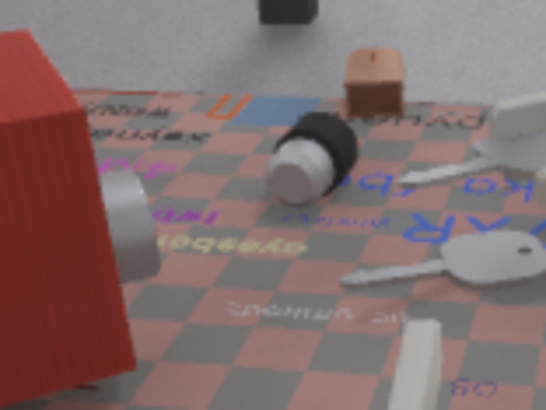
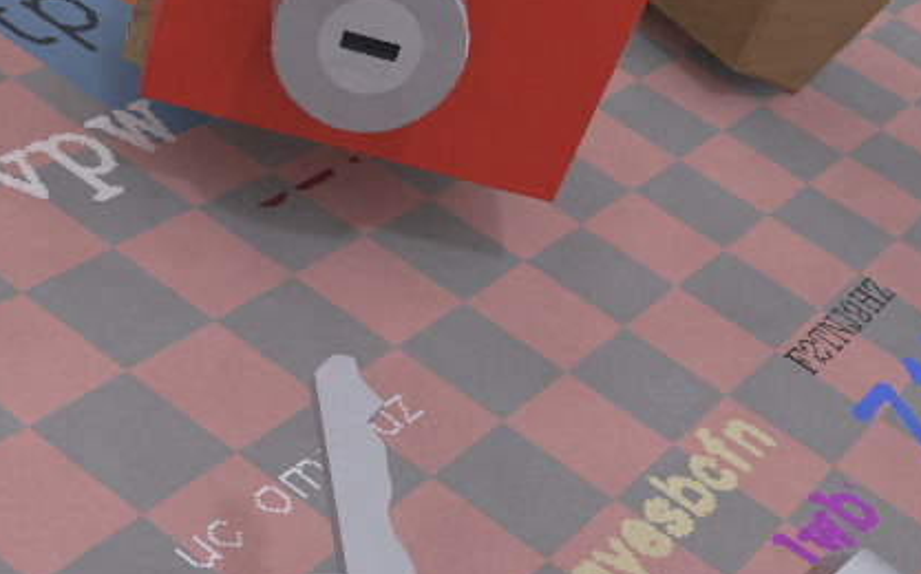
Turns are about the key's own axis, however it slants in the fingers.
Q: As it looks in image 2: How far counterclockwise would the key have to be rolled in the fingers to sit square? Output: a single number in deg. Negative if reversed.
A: 18
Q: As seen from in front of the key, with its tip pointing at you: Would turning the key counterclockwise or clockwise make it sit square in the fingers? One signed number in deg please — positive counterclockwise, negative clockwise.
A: -18
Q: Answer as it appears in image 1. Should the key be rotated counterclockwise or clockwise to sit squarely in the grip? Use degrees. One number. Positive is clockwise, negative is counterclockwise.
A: 18
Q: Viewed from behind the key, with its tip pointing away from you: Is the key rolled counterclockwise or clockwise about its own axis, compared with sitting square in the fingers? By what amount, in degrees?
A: Clockwise, 18°
